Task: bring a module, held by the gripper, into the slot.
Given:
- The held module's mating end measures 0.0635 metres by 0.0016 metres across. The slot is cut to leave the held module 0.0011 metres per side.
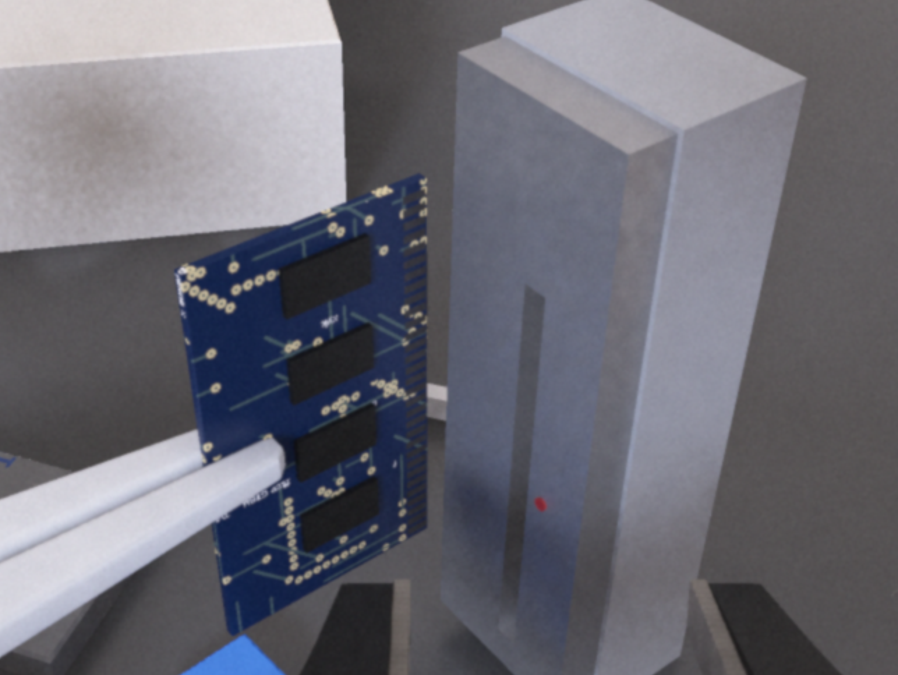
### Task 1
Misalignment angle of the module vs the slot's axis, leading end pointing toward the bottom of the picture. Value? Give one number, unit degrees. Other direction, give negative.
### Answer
0

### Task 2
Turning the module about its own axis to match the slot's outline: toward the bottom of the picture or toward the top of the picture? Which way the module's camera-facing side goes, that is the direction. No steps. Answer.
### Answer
Down

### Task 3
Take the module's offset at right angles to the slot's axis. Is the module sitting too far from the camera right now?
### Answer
Yes

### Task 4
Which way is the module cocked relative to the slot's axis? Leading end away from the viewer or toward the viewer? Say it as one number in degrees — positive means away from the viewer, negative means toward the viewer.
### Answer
0

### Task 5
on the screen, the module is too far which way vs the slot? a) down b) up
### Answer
b

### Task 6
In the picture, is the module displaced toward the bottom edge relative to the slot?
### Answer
No

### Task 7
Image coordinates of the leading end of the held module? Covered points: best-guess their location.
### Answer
x=424, y=368

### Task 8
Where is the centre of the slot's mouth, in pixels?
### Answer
x=519, y=483

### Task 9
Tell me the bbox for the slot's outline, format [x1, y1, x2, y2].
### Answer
[498, 283, 545, 644]

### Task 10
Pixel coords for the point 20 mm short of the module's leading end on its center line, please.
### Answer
x=307, y=424

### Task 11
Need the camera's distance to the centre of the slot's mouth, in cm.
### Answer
18.1 cm

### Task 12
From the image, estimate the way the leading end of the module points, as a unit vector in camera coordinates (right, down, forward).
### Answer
[0.79, -0.38, 0.48]

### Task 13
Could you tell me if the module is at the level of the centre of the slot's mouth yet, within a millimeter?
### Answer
Yes

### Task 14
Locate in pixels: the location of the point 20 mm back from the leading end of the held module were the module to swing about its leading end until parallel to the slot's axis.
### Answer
x=307, y=424

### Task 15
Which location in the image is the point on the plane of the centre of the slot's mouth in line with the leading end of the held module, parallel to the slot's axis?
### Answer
x=425, y=367
